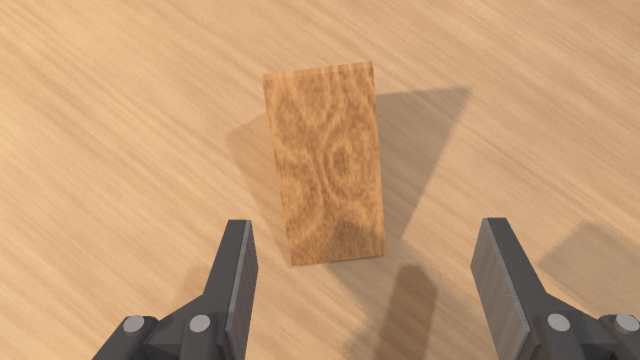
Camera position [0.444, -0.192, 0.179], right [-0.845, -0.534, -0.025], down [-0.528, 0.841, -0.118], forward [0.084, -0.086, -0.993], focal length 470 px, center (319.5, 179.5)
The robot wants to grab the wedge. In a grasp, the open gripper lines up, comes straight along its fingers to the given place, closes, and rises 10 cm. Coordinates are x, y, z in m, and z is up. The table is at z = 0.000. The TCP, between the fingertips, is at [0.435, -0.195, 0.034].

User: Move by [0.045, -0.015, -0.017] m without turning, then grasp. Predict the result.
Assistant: A finger hits the wedge on the way in.

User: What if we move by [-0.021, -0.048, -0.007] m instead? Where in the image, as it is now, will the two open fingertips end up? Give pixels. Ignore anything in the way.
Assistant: [393, 152] and [601, 150]

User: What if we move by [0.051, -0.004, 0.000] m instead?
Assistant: [126, 146] and [338, 144]

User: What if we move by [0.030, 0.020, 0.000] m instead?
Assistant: [138, 245] and [356, 244]

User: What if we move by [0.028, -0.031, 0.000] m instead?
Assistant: [234, 114] and [447, 111]

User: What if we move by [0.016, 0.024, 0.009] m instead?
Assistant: [159, 286] and [395, 285]

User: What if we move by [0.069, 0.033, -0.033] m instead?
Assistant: [72, 219] and [246, 217]
